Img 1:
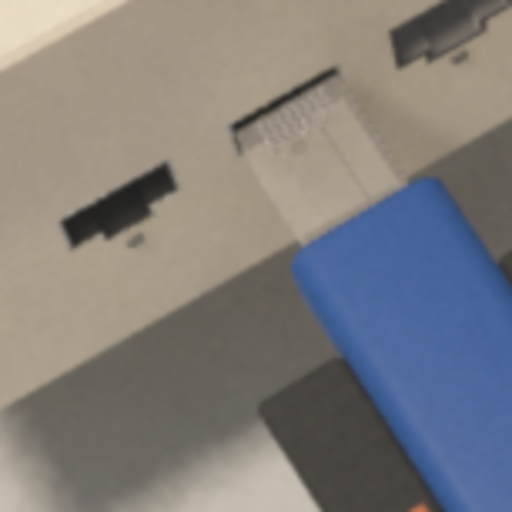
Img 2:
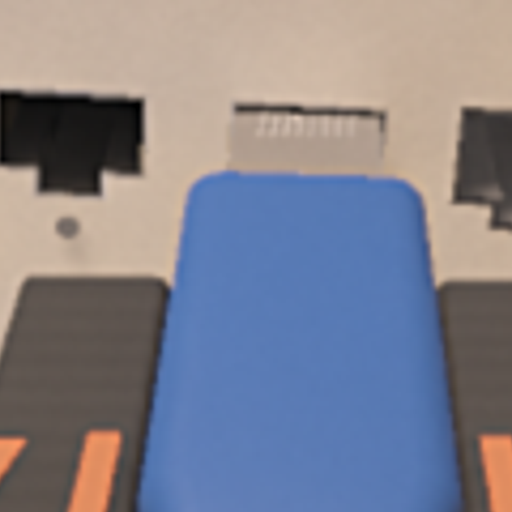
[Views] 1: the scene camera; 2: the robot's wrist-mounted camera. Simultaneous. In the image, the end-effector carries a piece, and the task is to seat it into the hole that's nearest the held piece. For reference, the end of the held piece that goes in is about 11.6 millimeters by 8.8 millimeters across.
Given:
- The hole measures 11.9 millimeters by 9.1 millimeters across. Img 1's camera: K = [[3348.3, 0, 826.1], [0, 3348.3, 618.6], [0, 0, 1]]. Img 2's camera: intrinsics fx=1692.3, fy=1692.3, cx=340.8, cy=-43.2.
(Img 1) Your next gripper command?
It's lined up and straight, so push it straight in.
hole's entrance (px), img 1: (287, 110)
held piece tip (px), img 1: (290, 116)
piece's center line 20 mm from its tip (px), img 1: (394, 273)
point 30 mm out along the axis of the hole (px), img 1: (444, 348)
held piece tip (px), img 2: (305, 150)
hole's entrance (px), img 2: (306, 146)
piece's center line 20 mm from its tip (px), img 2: (303, 279)
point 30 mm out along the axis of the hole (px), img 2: (303, 355)
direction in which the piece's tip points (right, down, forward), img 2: [-0.01, -0.34, 0.94]
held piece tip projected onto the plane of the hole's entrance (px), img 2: (305, 146)
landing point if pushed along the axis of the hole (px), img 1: (286, 110)
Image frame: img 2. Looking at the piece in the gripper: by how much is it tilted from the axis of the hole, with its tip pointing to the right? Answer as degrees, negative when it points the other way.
0
